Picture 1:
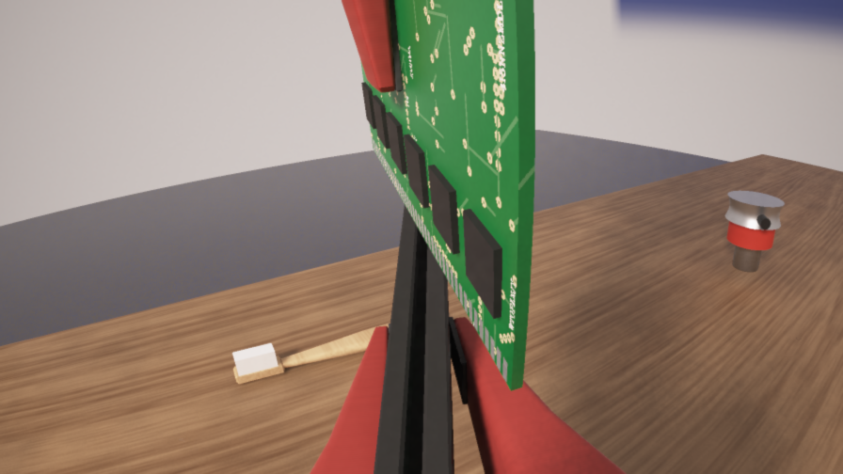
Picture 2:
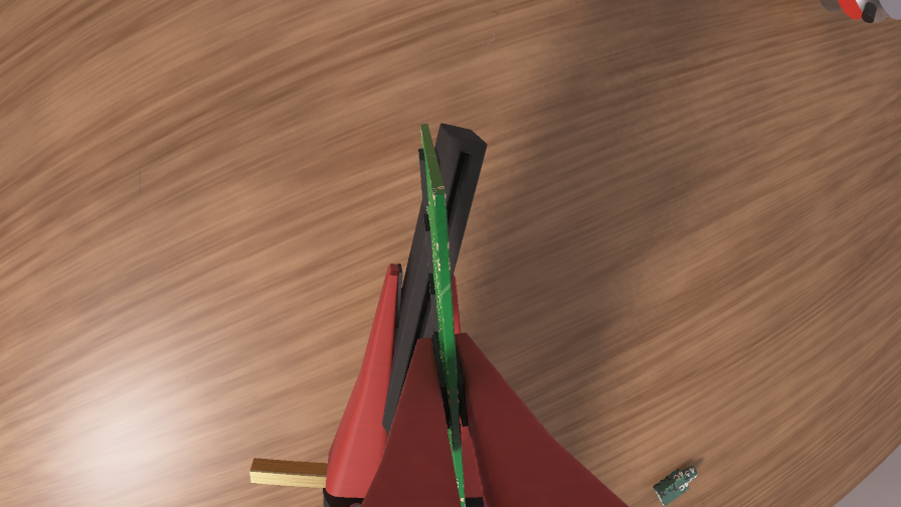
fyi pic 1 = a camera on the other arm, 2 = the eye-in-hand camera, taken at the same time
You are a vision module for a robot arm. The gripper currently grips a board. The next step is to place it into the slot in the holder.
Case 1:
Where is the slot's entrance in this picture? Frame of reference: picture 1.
(420, 282)
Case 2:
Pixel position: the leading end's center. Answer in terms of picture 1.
(420, 225)
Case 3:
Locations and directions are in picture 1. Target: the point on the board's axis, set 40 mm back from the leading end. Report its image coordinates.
(397, 11)
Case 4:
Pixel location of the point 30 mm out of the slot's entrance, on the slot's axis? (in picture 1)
(405, 124)
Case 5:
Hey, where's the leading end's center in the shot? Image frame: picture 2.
(437, 296)
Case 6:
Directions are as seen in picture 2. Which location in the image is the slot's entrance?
(426, 310)
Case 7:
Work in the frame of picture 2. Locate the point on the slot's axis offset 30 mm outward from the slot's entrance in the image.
(436, 374)
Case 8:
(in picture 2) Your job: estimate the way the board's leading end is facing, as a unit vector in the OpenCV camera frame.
[-0.09, -0.42, 0.90]
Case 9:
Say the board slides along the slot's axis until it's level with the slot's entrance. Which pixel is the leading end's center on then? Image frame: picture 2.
(434, 283)
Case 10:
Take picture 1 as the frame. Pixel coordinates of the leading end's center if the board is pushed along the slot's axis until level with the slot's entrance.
(423, 258)
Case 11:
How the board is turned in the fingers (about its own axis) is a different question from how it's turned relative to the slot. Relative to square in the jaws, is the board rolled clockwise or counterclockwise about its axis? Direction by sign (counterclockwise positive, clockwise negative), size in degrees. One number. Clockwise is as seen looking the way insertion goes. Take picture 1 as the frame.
-1
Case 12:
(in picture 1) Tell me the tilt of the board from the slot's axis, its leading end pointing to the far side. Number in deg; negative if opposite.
4
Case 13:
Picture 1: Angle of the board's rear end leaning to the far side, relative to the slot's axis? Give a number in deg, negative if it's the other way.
-4
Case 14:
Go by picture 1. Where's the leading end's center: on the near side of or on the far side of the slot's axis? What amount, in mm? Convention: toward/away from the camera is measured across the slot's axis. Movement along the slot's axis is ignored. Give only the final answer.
Far side, 8.2 mm
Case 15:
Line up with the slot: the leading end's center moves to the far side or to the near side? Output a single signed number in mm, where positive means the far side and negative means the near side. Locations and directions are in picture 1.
-8.2
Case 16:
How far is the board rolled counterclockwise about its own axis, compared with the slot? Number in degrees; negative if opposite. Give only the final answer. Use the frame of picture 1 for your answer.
17
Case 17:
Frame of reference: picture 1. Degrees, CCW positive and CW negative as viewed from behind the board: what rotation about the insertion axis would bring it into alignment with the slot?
-17°
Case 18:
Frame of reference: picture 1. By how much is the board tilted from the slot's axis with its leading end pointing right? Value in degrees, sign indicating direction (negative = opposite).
1
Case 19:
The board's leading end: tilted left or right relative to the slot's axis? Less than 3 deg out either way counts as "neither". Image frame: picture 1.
neither
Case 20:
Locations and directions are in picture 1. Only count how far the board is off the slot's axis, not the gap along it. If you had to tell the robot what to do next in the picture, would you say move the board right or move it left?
I'd say move it left.
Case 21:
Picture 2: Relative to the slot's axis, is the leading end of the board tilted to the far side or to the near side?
Near side
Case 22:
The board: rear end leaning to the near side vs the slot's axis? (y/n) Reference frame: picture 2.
No
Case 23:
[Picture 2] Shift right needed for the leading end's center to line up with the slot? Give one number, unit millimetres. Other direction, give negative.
-3.5
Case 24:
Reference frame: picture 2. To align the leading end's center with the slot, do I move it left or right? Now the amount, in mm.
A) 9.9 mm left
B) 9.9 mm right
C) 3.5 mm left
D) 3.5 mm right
C
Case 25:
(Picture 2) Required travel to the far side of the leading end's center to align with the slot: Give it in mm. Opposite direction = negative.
7.5
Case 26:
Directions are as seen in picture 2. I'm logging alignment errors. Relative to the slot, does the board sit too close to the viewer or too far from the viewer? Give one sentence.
It sits too close to the viewer.
